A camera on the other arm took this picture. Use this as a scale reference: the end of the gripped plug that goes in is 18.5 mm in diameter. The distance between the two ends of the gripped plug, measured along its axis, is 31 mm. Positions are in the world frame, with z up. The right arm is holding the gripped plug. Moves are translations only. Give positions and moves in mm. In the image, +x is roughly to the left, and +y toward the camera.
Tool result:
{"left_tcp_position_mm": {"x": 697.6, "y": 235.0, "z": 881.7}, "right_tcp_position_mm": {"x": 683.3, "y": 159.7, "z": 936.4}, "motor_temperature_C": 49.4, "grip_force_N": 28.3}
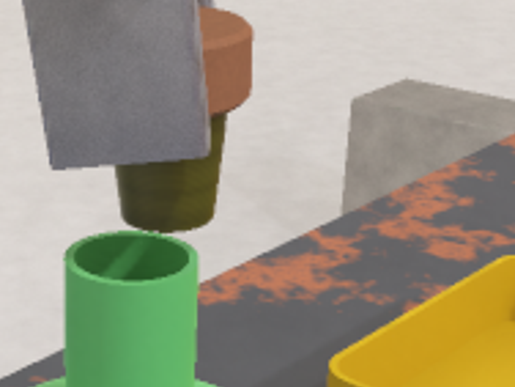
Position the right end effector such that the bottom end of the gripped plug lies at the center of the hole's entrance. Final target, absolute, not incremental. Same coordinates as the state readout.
{"x": 689.1, "y": 159.8, "z": 928.5}

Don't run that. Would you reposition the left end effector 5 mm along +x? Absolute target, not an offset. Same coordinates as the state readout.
{"x": 702.6, "y": 235.0, "z": 881.7}
